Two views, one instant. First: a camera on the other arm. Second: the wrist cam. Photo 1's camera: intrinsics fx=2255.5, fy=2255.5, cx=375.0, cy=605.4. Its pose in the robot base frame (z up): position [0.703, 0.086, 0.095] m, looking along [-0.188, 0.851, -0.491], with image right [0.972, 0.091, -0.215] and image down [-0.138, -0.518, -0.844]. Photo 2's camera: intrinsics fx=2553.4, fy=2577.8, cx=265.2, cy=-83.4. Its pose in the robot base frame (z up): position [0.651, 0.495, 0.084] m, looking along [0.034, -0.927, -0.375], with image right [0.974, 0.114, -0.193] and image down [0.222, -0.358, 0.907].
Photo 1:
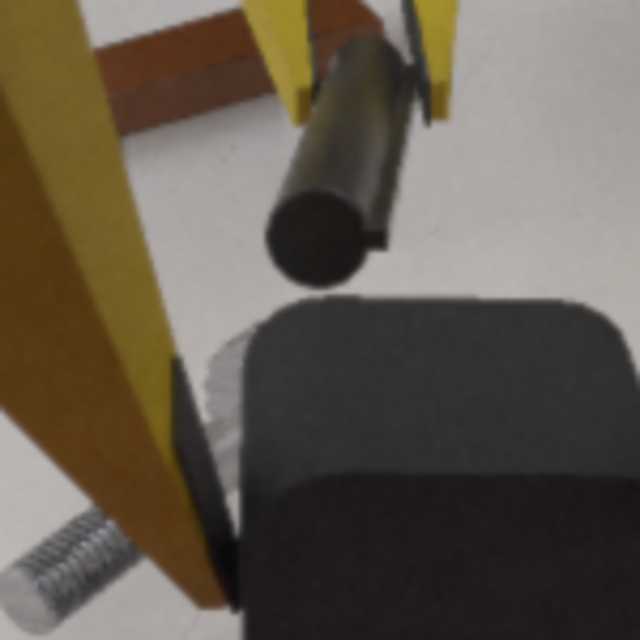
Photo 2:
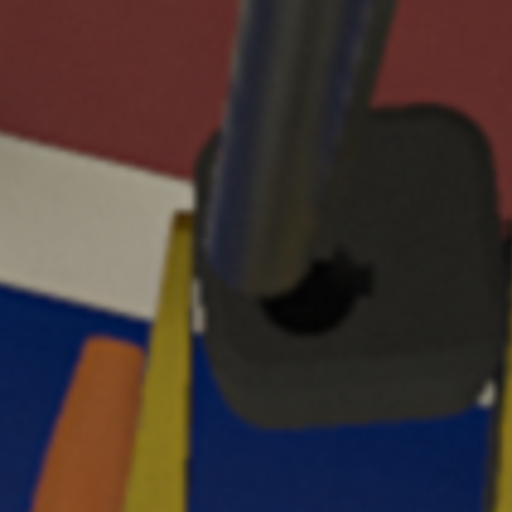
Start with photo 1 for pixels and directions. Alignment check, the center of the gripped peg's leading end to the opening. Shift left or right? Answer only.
right
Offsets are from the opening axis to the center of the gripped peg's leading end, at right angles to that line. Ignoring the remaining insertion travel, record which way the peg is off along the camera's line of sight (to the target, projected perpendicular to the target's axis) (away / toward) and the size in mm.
Toward, 1.8 mm
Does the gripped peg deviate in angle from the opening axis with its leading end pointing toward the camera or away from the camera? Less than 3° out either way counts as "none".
toward
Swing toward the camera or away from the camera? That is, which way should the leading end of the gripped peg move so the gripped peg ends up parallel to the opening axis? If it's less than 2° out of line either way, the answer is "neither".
away
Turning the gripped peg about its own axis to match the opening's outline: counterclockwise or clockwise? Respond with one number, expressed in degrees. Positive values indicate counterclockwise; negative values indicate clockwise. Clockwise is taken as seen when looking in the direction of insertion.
4
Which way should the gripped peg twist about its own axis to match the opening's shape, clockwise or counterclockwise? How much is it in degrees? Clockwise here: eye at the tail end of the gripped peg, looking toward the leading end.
counterclockwise, 4°
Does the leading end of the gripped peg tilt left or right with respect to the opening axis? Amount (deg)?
left, 6°
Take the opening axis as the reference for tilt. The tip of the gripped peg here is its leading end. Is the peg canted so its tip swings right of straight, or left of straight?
Left
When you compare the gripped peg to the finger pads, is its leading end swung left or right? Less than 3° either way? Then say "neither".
left
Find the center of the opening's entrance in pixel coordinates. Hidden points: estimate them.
[377, 395]
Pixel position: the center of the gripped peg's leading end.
[317, 239]
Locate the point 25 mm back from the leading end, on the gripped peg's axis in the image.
[337, 176]
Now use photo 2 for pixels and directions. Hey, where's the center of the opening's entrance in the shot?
[307, 285]
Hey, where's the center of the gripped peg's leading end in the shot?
[259, 245]
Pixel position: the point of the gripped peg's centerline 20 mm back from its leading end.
[277, 154]
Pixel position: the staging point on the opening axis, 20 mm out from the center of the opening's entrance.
[302, 243]
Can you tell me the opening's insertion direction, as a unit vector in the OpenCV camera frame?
[0.04, 0.32, 0.95]
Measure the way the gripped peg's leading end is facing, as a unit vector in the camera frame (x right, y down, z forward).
[-0.07, 0.48, 0.87]
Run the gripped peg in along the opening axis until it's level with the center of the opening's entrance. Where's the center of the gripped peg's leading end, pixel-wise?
[270, 301]
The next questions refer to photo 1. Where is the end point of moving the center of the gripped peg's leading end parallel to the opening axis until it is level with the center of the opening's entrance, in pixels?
[331, 380]
